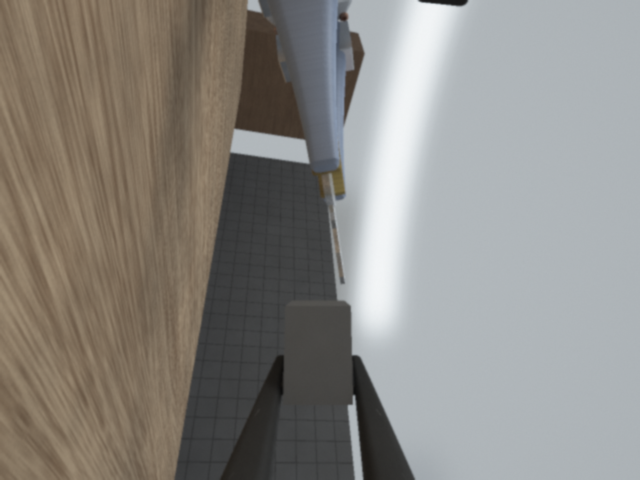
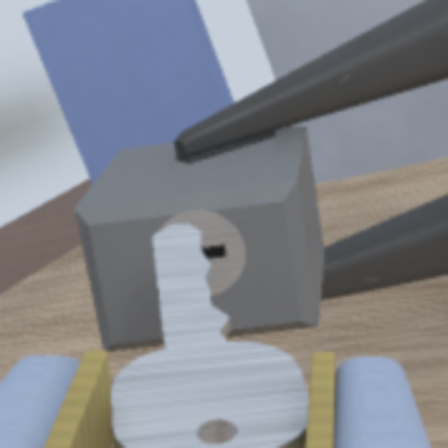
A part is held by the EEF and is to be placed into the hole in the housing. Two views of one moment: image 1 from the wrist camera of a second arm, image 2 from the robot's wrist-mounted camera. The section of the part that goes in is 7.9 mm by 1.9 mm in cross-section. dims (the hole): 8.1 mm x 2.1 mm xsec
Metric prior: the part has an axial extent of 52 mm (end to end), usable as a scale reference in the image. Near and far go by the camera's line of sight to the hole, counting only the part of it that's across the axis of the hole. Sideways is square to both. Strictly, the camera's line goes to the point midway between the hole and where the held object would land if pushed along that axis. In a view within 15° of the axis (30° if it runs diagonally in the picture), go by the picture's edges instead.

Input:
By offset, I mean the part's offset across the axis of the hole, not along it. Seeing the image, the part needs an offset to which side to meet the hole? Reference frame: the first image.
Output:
The left

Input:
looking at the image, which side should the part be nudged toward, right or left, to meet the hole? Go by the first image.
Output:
left

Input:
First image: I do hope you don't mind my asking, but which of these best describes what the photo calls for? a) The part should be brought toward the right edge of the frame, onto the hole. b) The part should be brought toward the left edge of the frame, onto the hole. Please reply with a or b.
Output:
b

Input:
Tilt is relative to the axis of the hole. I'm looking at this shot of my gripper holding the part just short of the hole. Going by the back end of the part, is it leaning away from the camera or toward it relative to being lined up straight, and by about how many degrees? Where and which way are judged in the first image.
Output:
Toward the camera, 12°

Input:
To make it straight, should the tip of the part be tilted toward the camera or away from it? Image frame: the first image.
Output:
The tip should be tilted 12° toward the camera.

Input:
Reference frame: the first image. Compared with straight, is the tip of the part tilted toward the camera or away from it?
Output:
The tip is tilted 12° away from the camera.

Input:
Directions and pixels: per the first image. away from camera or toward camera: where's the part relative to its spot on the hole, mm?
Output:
away from camera, 0.6 mm

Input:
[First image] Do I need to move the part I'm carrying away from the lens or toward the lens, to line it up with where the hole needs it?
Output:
I need to move it toward the lens.

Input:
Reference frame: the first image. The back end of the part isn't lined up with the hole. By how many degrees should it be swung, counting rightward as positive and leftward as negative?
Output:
+8°
